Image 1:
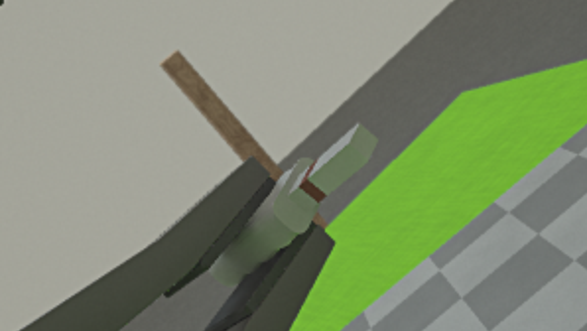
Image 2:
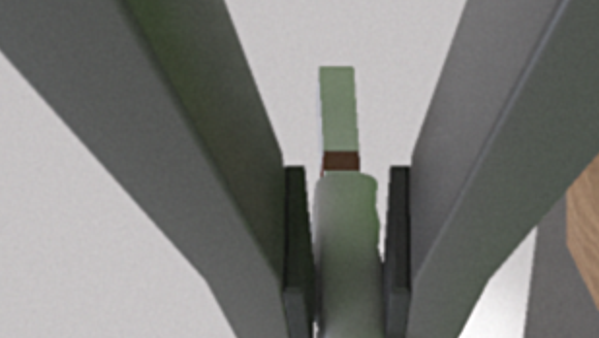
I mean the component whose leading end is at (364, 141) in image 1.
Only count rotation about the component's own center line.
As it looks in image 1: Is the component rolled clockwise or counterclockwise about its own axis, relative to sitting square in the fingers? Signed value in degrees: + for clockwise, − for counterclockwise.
-6
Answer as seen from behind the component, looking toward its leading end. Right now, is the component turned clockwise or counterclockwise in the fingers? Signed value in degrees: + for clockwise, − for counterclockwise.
6
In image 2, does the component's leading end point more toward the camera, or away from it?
Away
